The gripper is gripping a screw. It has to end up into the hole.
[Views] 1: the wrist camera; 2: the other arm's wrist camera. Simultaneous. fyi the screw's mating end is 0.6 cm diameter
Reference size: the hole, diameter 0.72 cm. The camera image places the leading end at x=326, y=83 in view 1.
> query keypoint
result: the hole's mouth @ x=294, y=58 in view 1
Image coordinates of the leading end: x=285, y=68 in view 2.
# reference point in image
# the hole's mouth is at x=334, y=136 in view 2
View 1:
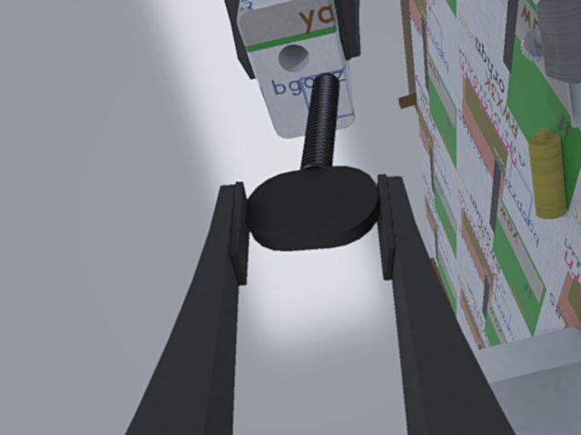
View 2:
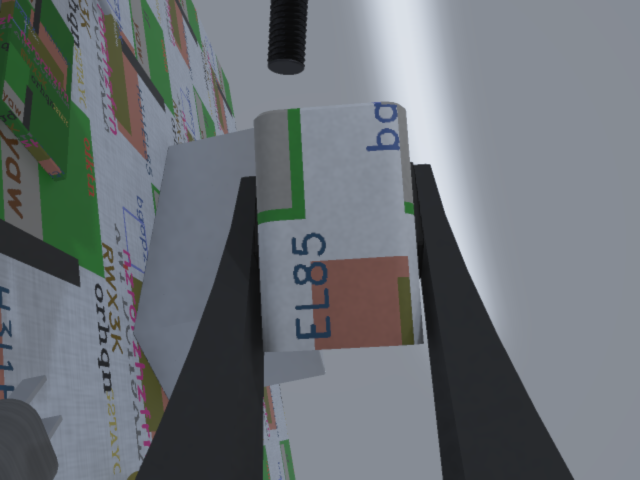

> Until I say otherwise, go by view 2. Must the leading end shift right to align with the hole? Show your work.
Leading end at x=285, y=68, hole at x=334, y=136
Gap along the axis ≈ 11.6 mm
Pushed straight in, it lands at x=289, y=140
Its miss has a component of 45.6 px left
Scale that way ≈ 6.6 px/mm
Offset = 45.6 / 6.6 = 6.9 mm
So: yes
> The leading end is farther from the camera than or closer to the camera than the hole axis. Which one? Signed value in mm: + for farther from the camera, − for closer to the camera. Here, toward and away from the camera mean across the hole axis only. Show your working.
View 2: leading end at x=285, y=68, hole at x=334, y=136
View 1: leading end at x=326, y=83, hole at x=294, y=58
Let g be the gap along the axis, d the offset away from view 2's camera, and s the offset to the right in view 2
s ≈ -6.9 mm
In view 2 it looks 10.8 mm out along the axis: 0.96 g - 0.3 d - 0.01 s = 10.8
In view 1 it looks 5.0 mm out along the axis: 0.52 g + 0.81 d + 0.27 s = 5.0
Solving: g = 11.5 mm, d = 1.1 mm
So: 1.1
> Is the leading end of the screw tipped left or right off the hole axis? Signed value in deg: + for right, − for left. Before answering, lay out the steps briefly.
Leading end at x=285, y=68
10 mm back along its center line: x=289, y=6
If it were straight, that would be at x=282, y=7
The difference has a component of 6.3 px right
At about 6.38 px/mm, that's 6.3 / 6.38 = 1.0 mm
Its back end leans asin(1.0 / 10) = 6° that way, so its leading end points left
So: -6
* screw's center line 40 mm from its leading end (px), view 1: x=309, y=226
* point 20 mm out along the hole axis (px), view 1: x=293, y=112
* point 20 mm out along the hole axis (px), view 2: x=327, y=11
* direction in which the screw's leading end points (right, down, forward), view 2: [-0.05, 0.99, -0.11]
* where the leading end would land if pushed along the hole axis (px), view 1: x=324, y=54
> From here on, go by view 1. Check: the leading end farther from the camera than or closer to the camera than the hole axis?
closer
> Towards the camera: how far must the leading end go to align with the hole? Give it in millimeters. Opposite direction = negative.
-0.9
